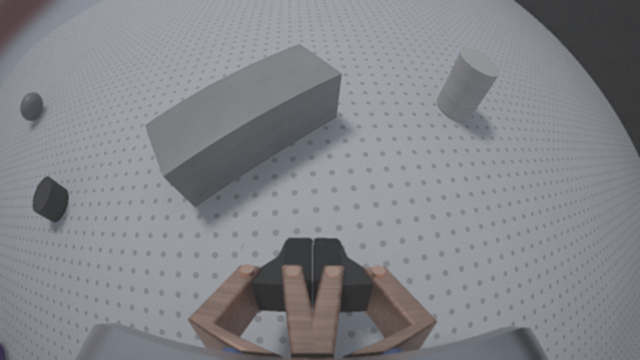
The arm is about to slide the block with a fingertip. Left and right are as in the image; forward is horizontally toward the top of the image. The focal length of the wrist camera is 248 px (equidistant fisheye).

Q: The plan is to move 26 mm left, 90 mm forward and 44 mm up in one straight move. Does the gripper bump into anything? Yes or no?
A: No

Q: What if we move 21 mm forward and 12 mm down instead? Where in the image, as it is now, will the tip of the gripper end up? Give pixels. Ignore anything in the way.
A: [313, 216]

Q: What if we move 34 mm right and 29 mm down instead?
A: [376, 263]

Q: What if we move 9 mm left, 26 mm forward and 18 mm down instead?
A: [295, 210]

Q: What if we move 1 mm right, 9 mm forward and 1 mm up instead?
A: [315, 232]

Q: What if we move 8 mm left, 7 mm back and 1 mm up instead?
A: [291, 271]
